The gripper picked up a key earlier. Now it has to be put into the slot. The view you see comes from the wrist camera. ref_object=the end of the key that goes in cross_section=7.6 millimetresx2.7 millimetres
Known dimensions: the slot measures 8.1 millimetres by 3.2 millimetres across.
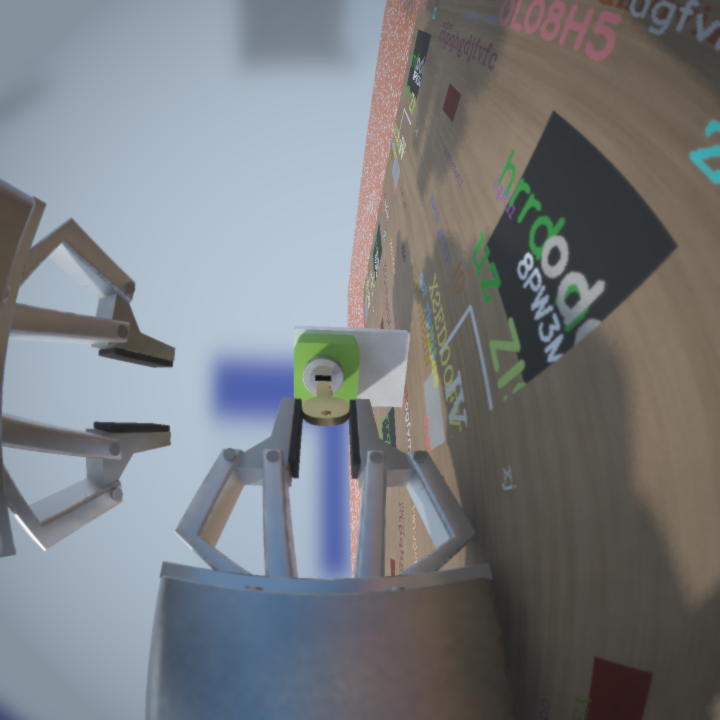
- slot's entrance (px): (323, 378)
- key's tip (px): (324, 383)
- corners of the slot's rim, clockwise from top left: (315, 374), (331, 375), (331, 381), (315, 380)
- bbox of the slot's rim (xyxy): [315, 374, 331, 381]
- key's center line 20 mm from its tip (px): (325, 401)
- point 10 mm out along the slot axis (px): (322, 385)
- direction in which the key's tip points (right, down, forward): [-0.13, -0.33, 0.94]
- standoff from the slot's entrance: 3.6 mm
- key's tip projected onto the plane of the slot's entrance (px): (324, 380)
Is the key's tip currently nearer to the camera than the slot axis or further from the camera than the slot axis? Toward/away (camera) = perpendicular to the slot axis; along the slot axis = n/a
further
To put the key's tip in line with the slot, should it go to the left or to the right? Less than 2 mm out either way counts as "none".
none
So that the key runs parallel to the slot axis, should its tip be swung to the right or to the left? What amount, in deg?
right, 2°
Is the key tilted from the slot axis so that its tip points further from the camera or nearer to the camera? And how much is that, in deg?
nearer, 1°
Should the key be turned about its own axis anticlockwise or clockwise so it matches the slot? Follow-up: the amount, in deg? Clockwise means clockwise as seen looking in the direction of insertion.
clockwise, 1°
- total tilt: 3°
